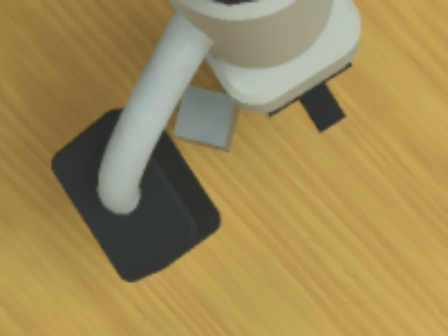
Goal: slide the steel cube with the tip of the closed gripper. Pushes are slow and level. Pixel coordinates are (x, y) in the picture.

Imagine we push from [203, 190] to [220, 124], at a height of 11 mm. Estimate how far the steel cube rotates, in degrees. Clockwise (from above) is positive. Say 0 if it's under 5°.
-21
